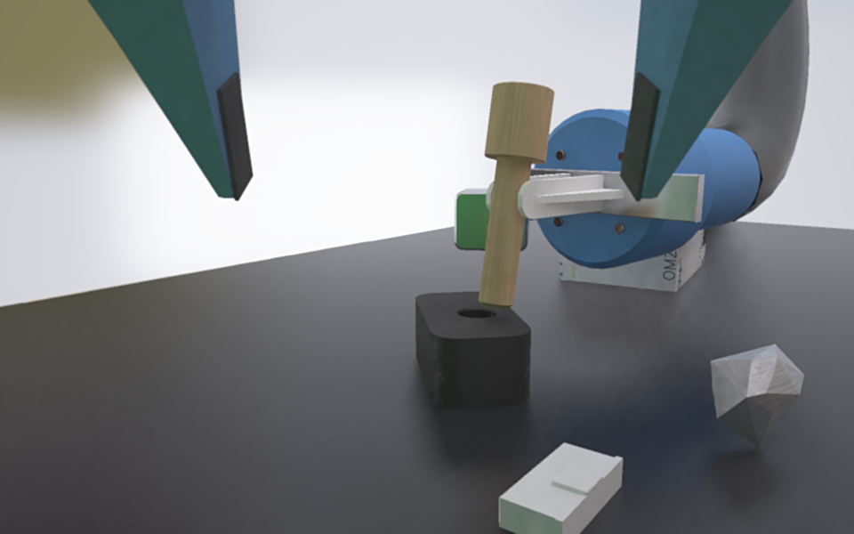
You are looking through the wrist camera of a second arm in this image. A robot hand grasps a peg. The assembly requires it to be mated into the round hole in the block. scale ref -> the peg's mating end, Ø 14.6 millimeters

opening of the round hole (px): [477, 312]
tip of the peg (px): [495, 307]
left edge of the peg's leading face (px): [482, 305]
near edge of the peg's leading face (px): [495, 308]
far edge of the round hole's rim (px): [477, 307]
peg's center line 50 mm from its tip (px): [510, 188]
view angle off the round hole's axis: 74.8 degrees
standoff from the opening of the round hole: 4 mm
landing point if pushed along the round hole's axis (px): [495, 316]

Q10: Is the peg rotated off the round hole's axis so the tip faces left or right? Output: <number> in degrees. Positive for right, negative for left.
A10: -6.7

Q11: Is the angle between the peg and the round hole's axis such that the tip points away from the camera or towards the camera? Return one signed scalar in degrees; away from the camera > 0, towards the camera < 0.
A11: -8.0

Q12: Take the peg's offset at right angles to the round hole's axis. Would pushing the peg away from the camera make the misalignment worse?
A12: No

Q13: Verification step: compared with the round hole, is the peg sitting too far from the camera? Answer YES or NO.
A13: NO

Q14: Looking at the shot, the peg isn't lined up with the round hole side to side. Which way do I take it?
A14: Left

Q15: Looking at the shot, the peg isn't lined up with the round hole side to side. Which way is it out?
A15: Right
